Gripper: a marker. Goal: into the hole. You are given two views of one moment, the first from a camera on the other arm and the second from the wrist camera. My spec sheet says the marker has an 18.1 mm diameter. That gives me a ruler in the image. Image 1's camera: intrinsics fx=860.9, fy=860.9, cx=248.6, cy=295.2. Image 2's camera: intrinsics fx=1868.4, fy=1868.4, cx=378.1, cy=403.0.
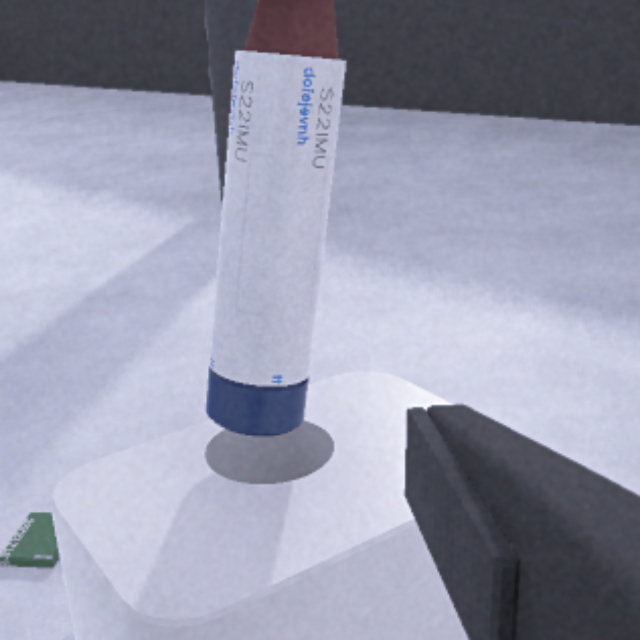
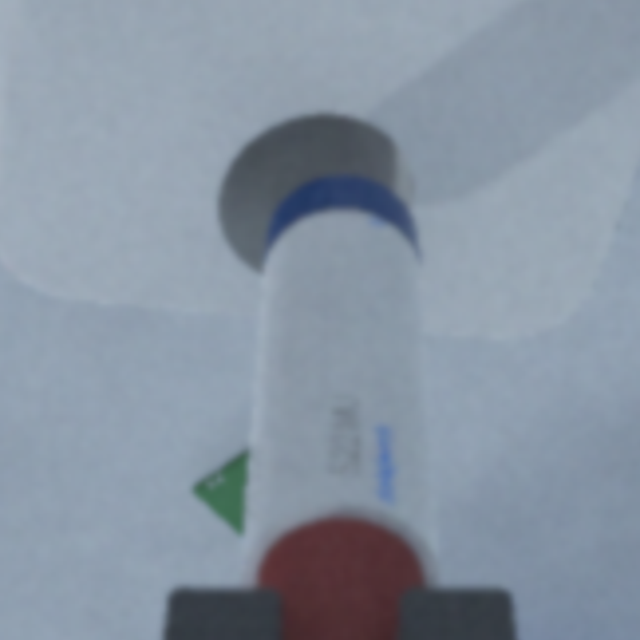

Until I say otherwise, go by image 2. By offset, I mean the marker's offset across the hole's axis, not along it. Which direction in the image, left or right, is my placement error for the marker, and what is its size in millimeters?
Right, 1.6 mm
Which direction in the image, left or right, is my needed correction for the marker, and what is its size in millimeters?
Left, 1.6 mm
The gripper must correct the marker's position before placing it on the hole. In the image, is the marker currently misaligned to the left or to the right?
To the right
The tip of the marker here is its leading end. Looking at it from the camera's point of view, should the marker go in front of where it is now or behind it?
front
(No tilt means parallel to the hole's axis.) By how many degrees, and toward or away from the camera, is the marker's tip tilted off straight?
6 degrees, away from the camera.
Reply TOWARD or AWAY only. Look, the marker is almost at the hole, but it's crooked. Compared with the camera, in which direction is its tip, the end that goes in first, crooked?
AWAY
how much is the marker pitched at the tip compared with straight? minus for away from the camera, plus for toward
-6°
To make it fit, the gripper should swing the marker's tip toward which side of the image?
Left
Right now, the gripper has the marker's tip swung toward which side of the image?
Right
